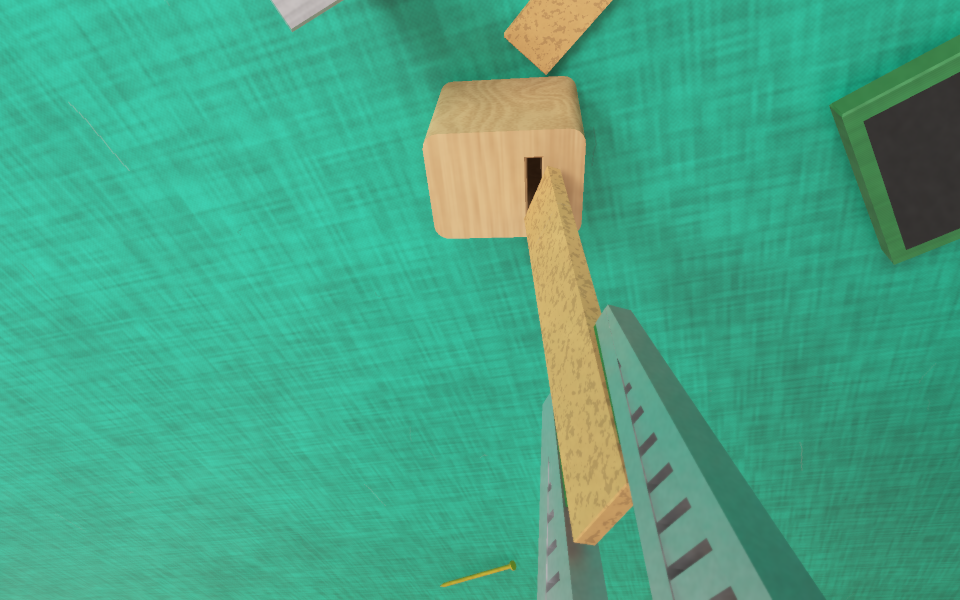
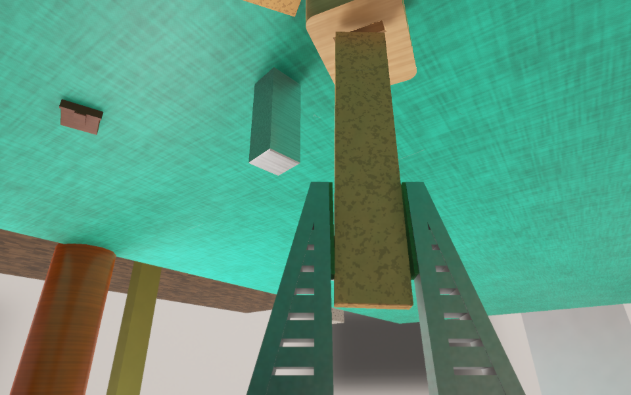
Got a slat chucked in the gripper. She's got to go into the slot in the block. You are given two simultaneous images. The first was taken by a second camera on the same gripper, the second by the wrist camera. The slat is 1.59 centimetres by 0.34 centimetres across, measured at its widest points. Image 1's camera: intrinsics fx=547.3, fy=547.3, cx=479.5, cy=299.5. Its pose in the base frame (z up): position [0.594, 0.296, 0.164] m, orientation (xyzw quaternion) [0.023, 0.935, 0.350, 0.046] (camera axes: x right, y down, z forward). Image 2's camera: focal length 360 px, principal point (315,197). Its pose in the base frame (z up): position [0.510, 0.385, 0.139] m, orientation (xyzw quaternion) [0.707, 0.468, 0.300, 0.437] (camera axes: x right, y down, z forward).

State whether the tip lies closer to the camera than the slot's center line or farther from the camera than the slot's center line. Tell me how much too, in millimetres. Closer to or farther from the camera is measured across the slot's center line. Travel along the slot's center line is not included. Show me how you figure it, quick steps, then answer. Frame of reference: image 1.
Image 1: tip at (541,194), slot at (534,187)
Image 2: tip at (359,36), slot at (359,34)
Let g be the gap along the axis, d the offset away from image 1's camera, and s the offset to the right in image 1
s ≈ 1.8 mm
In image 1 it looks 1.7 mm out along the axis: 0.49 g + 0.87 d - 0.01 s = 1.7
In image 2 it looks 0.6 mm out along the axis: 0.65 g - 0.16 d - 0.75 s = 0.6
Solving: g = 3.1 mm, d = 0.3 mm
So: Farther, 0.3 mm
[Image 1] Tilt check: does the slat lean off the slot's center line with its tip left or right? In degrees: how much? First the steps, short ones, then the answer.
Tip at (541,194)
50 mm back along its center line: (569,327)
If it were straight, that would be at (545,330)
The difference has a component of 24.3 px right
At about 5.39 px/mm, that's 24.3 / 5.39 = 4.5 mm
Its rear end leans asin(4.5 / 50) = 5° that way, so its tip points left
So: Left, 5°
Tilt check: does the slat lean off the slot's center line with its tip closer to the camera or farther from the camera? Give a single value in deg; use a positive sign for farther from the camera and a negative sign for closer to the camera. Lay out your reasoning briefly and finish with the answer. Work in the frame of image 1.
If it were straight, the slat would be seen about 30° from end-on
It's seen about 30° from end-on
Its rear end leans 30 - 30 = 0°
So: 0
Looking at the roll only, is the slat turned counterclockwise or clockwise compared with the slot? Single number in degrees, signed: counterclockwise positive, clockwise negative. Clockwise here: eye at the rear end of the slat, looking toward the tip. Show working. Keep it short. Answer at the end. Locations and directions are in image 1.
Across its tip, its midline runs from (535,192) to (547,196)
Matched to the slot, that would run from (534,194) to (548,193)
So it's rolled about 23° clockwise
So: -23
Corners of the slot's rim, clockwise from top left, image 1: (526,158), (541,158), (542,214), (527,214)
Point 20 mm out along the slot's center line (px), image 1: (534,230)
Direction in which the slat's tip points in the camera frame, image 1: [-0.02, -0.64, 0.77]
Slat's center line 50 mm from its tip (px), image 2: (365,159)
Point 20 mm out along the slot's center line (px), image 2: (364,79)
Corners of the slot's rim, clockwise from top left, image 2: (334,38), (382,21), (384,30), (338,46)
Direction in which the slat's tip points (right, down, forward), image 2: [0.03, -0.86, 0.51]
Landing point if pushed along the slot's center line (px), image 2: (359,30)
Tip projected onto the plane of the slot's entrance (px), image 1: (541,188)
